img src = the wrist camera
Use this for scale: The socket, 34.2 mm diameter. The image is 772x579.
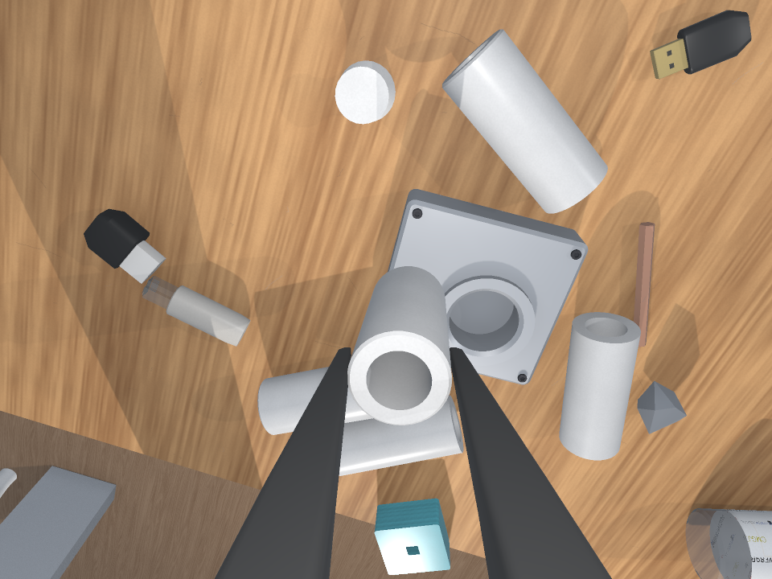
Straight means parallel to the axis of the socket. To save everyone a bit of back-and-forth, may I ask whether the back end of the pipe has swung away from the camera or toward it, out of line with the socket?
Toward
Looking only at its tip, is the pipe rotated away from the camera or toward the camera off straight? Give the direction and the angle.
Away from the camera, 7°
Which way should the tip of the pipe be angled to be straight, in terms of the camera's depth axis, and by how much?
Toward the camera, 7°
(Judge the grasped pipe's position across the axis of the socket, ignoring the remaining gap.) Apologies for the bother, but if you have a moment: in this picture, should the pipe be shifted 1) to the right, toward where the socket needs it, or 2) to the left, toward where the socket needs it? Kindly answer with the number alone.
1
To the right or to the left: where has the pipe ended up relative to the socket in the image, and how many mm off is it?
To the left, 33.9 mm
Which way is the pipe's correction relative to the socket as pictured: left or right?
Right
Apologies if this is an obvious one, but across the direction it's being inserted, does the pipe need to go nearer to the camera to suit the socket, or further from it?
further
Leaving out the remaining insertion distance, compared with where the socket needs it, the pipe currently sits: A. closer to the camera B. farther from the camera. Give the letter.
A
